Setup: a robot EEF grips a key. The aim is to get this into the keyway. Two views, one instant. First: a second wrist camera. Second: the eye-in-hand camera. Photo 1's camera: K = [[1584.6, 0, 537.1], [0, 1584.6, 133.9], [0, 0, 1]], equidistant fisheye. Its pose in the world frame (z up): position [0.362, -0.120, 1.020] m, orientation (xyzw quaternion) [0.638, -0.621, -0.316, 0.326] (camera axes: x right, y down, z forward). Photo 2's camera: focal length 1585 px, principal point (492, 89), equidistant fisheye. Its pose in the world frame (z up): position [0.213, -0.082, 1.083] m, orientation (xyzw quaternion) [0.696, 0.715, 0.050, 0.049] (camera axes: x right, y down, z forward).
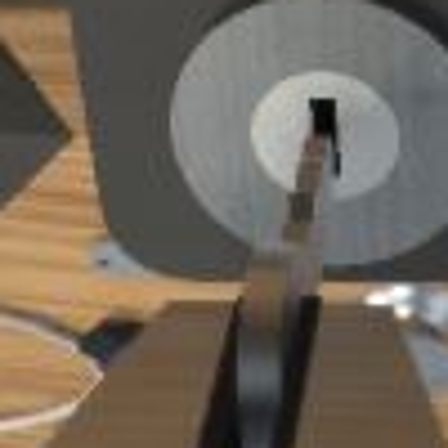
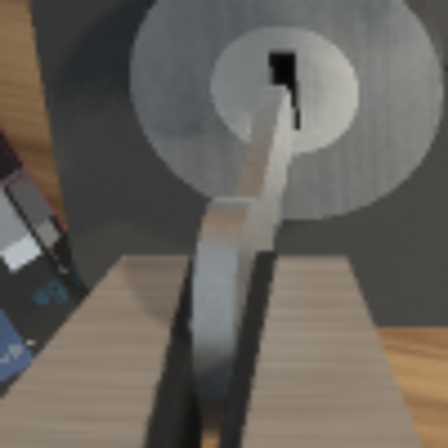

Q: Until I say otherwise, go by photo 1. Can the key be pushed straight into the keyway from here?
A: Yes. It's lined up and straight, so slide it straight in.
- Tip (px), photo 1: (322, 153)
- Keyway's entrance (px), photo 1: (325, 137)
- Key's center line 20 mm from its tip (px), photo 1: (297, 275)
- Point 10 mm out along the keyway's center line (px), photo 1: (313, 192)
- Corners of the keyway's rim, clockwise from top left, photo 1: (309, 97), (335, 97), (341, 176), (315, 176)
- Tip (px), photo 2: (281, 107)
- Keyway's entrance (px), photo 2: (284, 91)
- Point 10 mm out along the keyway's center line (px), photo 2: (272, 146)
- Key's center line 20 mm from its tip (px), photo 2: (253, 229)
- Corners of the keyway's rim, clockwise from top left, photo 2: (268, 51), (294, 51), (300, 130), (275, 130)
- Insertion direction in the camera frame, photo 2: [0.00, -0.52, 0.86]
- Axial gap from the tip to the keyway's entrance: 3.1 mm
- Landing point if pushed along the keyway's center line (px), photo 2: (284, 91)
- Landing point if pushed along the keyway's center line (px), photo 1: (325, 137)
